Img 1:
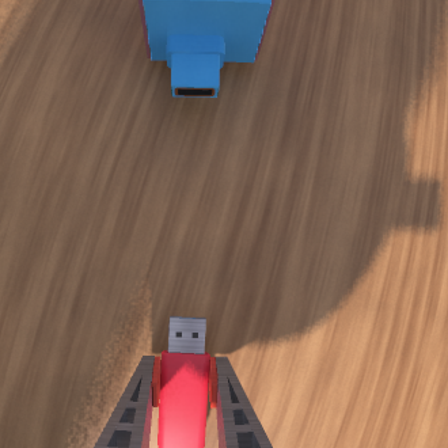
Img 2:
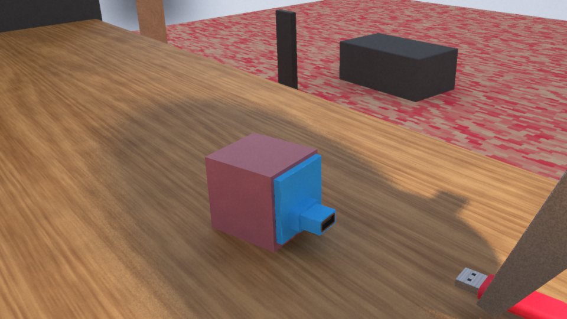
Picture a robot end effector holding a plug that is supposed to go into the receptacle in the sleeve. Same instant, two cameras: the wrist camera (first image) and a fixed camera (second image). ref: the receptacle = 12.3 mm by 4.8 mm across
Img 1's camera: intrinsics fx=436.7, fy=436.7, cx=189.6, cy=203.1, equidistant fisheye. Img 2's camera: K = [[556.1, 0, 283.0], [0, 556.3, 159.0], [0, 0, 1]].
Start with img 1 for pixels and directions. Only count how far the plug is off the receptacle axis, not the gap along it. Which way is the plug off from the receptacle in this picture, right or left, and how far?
Left, 1.4 mm
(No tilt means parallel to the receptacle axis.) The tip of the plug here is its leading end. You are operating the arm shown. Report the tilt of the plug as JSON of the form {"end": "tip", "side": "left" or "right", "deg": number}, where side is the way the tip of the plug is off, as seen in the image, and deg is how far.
{"end": "tip", "side": "right", "deg": 2}
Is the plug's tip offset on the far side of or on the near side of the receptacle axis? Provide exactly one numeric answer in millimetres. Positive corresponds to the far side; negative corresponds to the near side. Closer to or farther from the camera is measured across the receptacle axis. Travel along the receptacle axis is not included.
4.0
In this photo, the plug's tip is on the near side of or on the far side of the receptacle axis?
Far side
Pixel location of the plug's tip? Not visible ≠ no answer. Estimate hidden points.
[187, 317]
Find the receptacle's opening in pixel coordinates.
[194, 92]
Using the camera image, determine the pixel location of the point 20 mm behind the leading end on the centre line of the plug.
[184, 375]
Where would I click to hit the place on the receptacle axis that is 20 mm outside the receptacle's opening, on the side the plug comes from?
[194, 145]
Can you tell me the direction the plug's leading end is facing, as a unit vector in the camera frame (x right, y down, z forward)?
[0.05, -0.99, 0.16]
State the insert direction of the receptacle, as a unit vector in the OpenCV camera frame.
[0.01, -0.98, 0.19]
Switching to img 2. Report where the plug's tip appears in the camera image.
[459, 276]
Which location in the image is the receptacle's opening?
[328, 222]
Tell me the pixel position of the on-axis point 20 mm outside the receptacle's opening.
[358, 233]
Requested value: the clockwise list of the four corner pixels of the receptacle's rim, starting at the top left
[322, 223], [333, 214], [333, 221], [322, 230]
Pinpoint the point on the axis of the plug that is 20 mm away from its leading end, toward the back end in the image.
[500, 292]
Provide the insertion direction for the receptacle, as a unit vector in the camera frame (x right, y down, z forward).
[-0.80, -0.23, 0.56]
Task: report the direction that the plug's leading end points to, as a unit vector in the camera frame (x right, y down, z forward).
[-0.77, -0.26, 0.58]
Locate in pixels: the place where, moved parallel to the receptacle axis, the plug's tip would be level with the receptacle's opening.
[326, 229]
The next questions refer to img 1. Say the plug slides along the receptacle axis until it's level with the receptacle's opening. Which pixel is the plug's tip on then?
[190, 96]
